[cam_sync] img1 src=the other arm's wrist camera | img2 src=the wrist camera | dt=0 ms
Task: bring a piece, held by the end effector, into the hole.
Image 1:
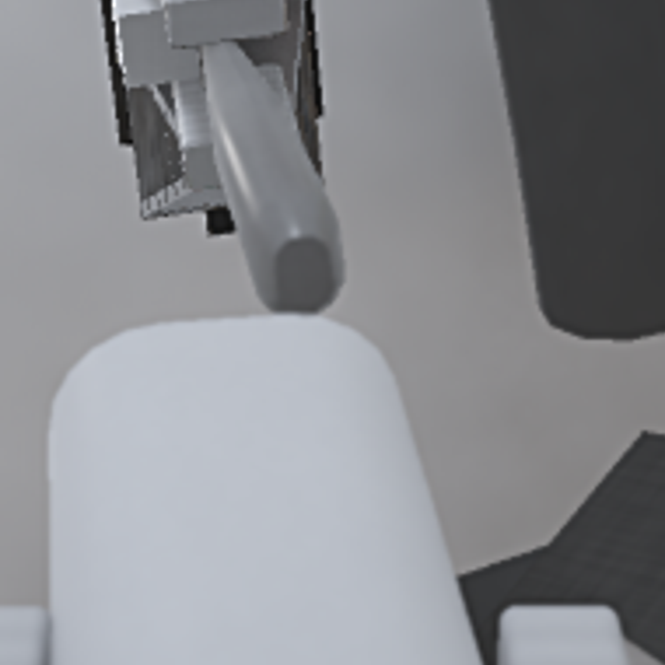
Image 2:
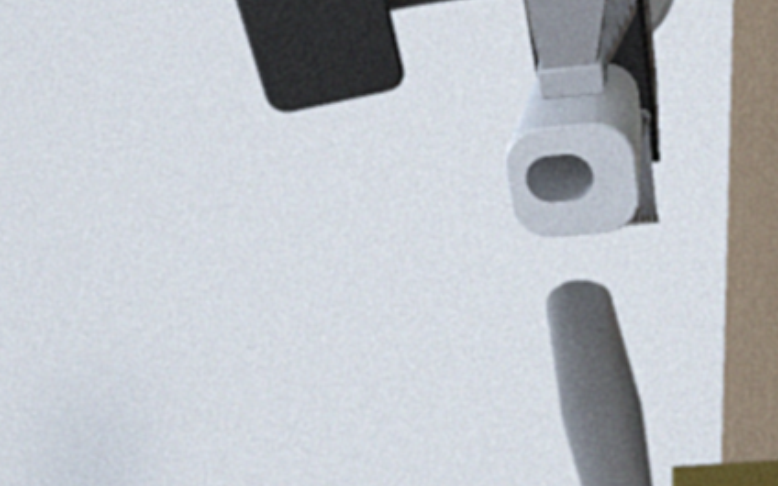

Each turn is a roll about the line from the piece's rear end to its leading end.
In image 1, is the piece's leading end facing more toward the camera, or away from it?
Toward
